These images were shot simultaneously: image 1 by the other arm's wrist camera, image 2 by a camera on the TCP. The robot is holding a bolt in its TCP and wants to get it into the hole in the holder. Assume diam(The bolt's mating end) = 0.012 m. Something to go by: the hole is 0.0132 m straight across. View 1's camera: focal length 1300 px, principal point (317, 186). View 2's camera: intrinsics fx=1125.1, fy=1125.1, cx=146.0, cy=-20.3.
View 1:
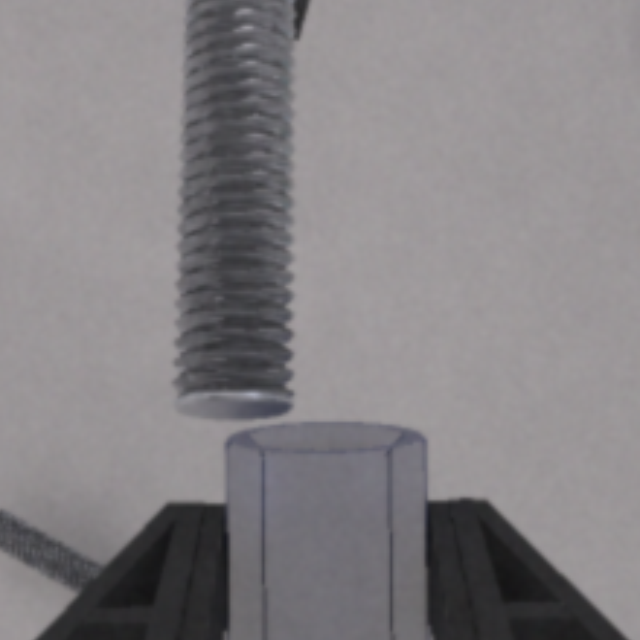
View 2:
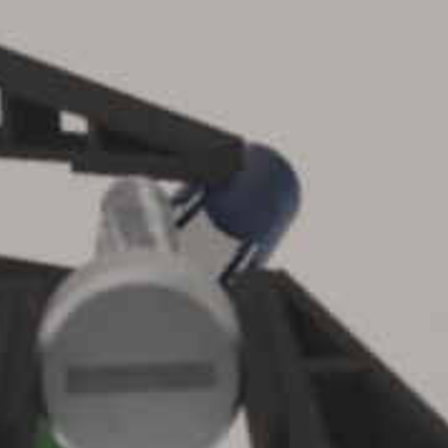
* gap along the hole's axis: 4.0 mm
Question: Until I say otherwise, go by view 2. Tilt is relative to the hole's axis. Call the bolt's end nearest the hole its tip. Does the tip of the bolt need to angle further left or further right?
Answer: Further right
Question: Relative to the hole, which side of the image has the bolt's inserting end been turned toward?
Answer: Left
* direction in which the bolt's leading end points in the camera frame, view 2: [-0.02, -0.06, 1.00]
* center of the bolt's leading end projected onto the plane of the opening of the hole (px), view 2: (142, 204)
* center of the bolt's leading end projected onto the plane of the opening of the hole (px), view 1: (233, 452)
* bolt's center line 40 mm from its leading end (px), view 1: (239, 34)
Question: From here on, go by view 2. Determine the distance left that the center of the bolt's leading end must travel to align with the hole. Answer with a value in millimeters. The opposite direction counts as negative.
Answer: -9.1
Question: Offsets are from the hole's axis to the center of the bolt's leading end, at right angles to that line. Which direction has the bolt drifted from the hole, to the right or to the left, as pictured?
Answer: It has drifted to the left.
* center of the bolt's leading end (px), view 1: (233, 410)
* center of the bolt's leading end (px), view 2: (135, 210)
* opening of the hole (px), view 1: (325, 436)
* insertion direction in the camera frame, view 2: [0.30, -0.07, 0.95]
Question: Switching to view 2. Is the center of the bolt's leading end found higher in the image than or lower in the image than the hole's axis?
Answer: higher
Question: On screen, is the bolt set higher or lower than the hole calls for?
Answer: higher
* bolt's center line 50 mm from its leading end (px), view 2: (138, 320)
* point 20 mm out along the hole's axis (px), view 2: (160, 299)
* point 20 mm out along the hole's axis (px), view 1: (323, 240)
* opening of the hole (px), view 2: (195, 257)
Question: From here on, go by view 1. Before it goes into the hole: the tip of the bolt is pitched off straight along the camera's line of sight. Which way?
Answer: Toward the lens
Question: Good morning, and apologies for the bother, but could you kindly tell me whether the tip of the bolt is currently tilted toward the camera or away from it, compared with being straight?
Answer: Toward
